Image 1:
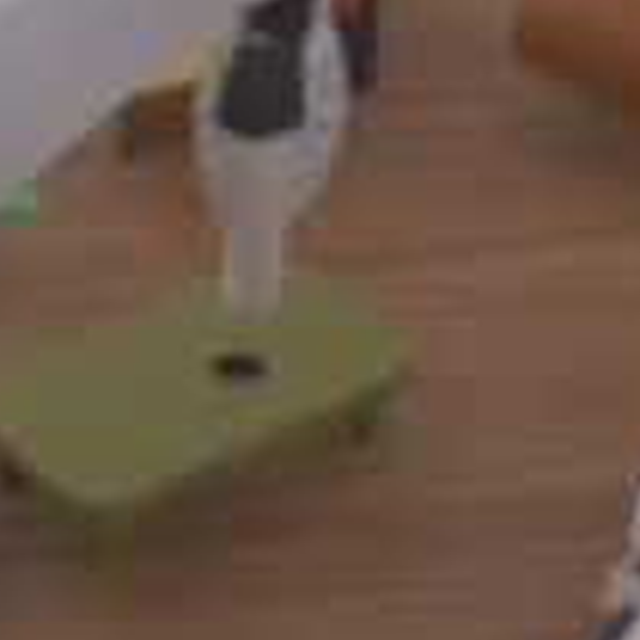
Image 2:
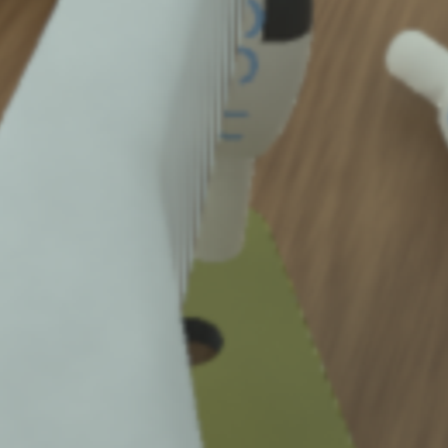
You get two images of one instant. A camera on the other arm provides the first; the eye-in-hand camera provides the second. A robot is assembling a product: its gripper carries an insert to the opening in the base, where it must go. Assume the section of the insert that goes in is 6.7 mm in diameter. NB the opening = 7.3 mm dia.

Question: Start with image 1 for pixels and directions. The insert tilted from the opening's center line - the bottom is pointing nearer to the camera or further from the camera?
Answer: further
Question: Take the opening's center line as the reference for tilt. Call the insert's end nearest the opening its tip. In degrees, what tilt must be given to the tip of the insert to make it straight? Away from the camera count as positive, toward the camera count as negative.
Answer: -6°
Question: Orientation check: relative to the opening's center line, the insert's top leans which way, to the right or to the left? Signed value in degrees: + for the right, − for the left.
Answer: +4
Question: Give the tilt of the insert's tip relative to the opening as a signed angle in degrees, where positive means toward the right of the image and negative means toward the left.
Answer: -4°
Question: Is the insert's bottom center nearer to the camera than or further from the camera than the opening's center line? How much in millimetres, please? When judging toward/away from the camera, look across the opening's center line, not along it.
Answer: 2.1 mm nearer
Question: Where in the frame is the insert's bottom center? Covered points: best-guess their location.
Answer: (249, 296)
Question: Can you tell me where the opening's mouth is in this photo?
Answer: (237, 369)
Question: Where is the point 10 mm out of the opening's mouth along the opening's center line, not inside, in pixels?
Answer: (239, 301)
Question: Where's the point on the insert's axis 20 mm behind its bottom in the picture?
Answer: (264, 156)
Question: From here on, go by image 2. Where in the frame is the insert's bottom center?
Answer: (209, 241)
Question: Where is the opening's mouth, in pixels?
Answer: (187, 341)
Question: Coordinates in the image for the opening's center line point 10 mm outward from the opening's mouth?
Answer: (185, 259)
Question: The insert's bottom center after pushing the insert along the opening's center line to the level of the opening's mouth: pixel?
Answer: (211, 340)
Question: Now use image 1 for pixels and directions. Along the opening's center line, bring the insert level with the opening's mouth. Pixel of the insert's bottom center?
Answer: (247, 379)
